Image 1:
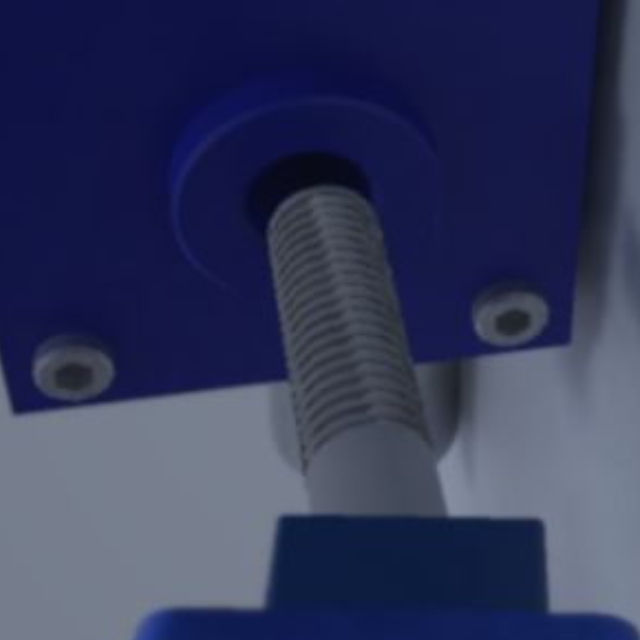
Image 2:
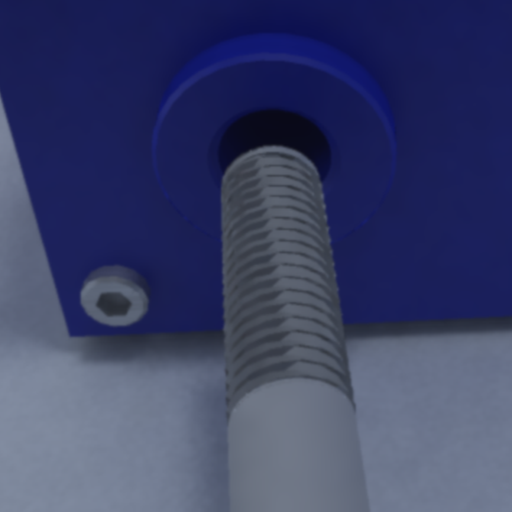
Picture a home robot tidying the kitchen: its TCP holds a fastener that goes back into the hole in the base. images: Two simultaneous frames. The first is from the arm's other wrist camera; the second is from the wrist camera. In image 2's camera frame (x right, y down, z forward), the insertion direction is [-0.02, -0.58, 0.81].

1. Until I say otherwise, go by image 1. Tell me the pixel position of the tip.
(323, 229)
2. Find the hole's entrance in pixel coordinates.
(310, 207)
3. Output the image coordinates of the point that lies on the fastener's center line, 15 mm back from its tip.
(350, 366)
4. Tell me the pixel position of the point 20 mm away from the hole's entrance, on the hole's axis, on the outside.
(346, 416)
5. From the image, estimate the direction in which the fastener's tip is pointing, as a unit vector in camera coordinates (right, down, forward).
[-0.19, -0.58, 0.79]
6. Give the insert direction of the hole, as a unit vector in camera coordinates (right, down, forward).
[-0.19, -0.67, 0.72]
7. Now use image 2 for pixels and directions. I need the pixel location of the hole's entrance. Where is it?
(274, 162)
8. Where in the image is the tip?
(271, 185)
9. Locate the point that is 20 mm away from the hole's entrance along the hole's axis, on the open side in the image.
(257, 339)
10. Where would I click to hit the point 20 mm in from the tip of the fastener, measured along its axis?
(287, 368)
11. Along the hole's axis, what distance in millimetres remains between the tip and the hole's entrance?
2.2 mm
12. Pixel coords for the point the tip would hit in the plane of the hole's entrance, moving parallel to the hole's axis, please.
(272, 169)
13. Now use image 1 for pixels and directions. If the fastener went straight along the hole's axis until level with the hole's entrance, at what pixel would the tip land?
(319, 209)
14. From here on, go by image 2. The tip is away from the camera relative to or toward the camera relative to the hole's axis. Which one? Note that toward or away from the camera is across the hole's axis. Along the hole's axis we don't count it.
away
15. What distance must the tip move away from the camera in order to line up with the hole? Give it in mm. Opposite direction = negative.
-0.7
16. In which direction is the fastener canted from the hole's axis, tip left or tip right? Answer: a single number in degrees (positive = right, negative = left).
-6
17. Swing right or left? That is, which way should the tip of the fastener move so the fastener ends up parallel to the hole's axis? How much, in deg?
right, 6°
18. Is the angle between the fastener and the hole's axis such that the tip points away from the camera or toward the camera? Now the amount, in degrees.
away, 1°
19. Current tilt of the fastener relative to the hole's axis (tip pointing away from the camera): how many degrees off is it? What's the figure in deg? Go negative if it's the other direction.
1
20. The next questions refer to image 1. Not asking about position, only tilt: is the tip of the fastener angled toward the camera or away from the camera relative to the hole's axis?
away
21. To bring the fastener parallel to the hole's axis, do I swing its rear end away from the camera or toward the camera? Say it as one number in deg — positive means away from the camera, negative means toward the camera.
6
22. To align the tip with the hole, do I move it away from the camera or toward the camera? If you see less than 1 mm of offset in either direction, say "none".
none
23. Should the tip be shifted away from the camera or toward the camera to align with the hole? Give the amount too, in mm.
toward, 0.3 mm
